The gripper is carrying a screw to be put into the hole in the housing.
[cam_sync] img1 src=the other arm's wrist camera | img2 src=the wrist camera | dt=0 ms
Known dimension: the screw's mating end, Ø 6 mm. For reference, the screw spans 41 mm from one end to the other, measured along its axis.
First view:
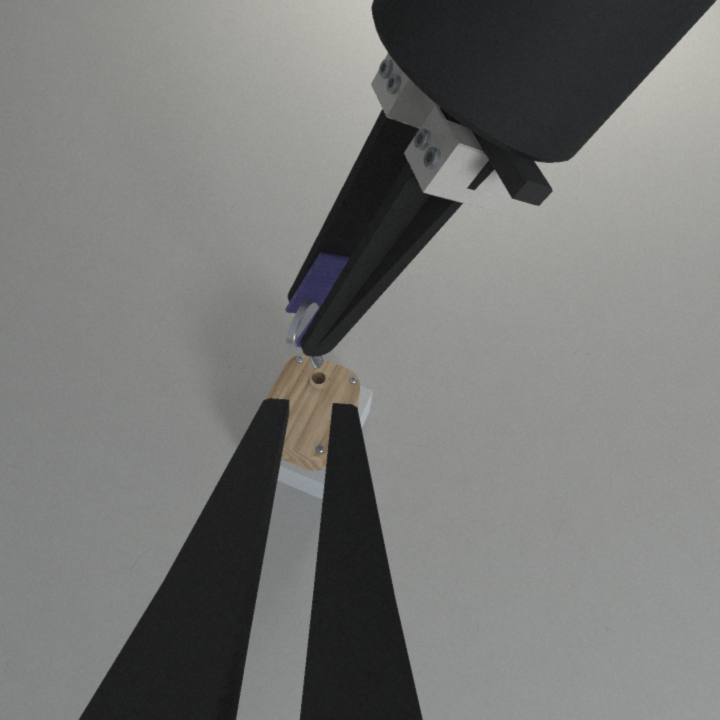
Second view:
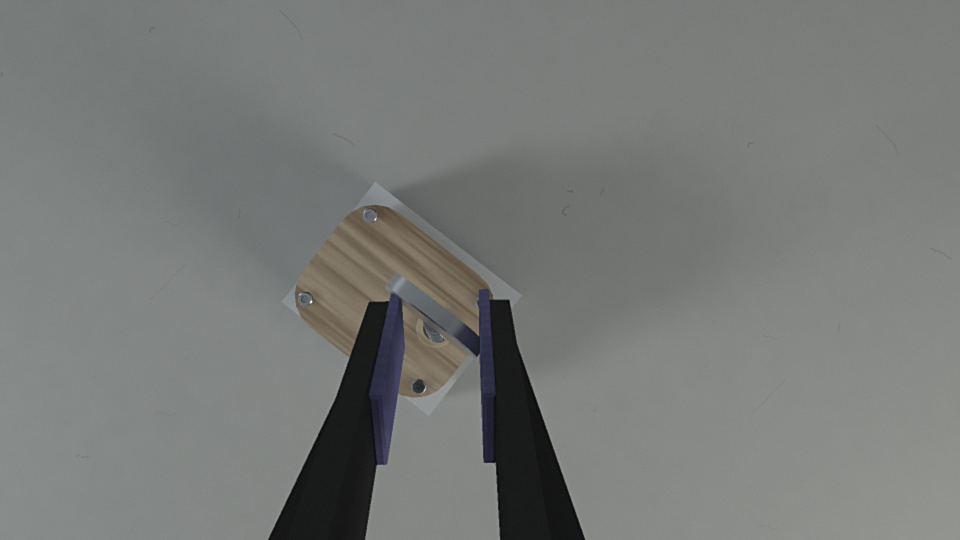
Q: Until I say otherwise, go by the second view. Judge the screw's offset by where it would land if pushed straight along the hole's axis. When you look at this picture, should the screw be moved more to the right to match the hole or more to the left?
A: left

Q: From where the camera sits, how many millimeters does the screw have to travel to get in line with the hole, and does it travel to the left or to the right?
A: 1.4 mm, to the left

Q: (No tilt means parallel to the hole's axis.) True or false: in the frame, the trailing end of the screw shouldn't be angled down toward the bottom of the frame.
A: False

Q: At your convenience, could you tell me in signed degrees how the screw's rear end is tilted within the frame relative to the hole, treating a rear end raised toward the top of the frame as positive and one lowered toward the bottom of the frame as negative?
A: +11°
